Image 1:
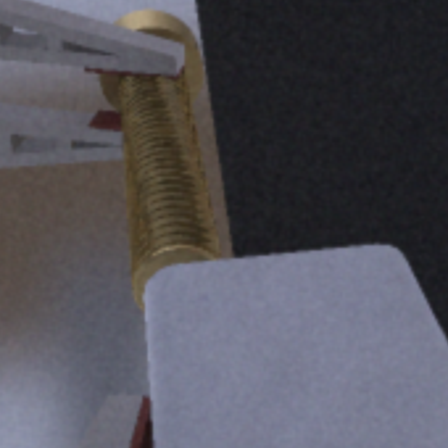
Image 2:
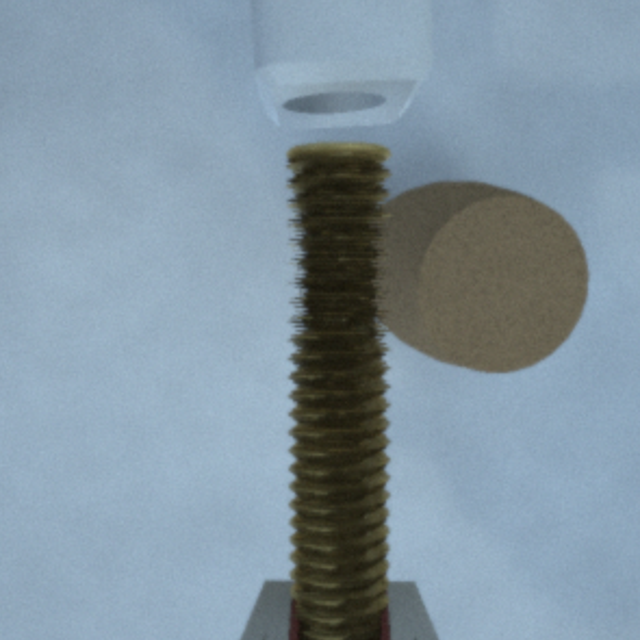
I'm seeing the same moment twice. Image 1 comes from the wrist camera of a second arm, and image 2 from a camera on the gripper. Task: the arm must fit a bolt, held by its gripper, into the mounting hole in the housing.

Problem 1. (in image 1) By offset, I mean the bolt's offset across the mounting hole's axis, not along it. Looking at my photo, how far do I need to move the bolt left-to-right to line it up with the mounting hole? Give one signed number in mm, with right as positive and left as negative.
+11.2 mm
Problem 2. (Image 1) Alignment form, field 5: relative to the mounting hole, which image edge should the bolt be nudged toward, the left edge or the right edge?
Right edge
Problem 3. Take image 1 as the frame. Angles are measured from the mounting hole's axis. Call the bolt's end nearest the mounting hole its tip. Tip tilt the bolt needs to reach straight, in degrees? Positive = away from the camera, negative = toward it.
-3°
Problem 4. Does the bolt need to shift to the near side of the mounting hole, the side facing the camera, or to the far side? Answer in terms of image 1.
far
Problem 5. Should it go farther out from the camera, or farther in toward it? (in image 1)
Farther out from the camera, 1.3 mm.
